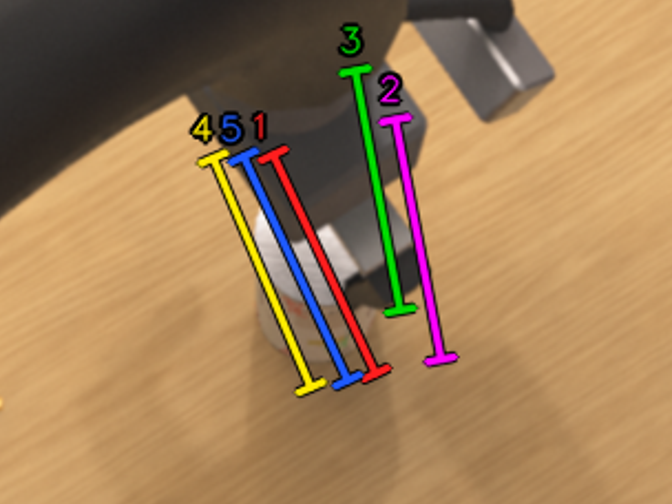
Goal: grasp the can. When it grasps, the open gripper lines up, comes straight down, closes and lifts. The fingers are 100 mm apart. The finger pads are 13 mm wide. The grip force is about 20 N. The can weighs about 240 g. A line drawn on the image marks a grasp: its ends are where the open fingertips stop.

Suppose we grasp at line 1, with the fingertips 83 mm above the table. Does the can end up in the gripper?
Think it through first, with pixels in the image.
Open fingertips: (273, 154) and (375, 373)
Way in: clear.
The fingers overlap it by 51 mm from their tips.
Width at the pads: 52 mm
Once gripped, the pads press on it head-on.
Weight: about 240 g
Center of mass: (319, 273), 2 mm horizontally from the middle of where it's gripped
The pads can hold that.
Answer: Yes
